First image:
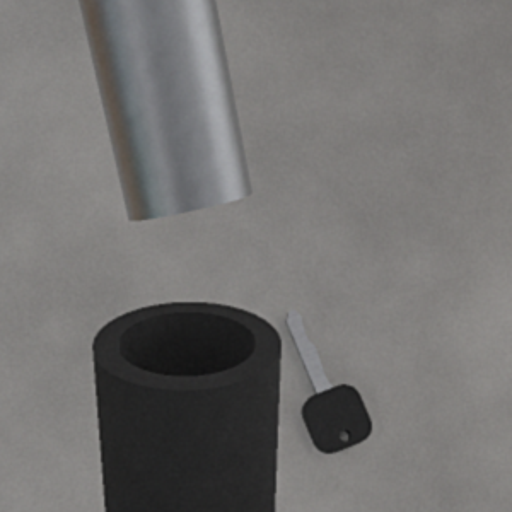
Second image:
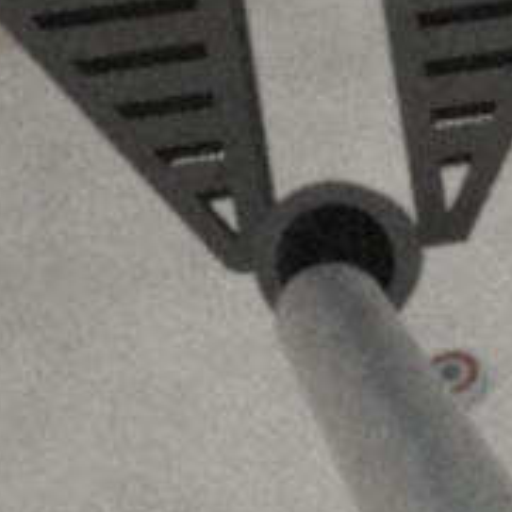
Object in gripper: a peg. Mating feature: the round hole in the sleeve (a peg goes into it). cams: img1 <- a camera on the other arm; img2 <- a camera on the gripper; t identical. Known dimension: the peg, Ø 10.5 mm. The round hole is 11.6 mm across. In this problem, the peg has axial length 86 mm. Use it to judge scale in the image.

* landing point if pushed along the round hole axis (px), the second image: (339, 313)
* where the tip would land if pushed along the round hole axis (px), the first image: (192, 316)
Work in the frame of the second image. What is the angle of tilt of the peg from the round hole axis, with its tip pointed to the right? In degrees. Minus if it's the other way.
-13
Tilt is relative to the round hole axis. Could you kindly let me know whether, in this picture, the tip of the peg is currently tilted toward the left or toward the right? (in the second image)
The tip is tilted toward the left.
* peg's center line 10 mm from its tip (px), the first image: (164, 80)
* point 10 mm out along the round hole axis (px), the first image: (184, 228)
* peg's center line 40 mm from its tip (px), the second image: (426, 483)
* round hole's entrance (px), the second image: (335, 262)
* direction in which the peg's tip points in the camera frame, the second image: [-0.30, -0.37, 0.88]
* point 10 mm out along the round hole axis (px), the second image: (327, 264)
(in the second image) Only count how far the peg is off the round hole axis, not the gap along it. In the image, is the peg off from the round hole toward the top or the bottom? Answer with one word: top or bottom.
bottom
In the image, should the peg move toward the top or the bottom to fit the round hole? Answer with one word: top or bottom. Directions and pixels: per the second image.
top
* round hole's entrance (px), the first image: (186, 342)
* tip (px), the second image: (331, 319)
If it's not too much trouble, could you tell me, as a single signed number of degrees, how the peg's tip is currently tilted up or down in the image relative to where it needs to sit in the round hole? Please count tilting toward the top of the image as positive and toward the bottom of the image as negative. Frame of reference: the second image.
+14°
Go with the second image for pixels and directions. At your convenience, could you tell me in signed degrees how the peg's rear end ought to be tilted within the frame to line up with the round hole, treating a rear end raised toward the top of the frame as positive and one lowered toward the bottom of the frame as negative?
+14°
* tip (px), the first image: (190, 206)
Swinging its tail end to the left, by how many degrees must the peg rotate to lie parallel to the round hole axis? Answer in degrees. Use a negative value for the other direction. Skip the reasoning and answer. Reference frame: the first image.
-11
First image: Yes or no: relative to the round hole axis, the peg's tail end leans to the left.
yes
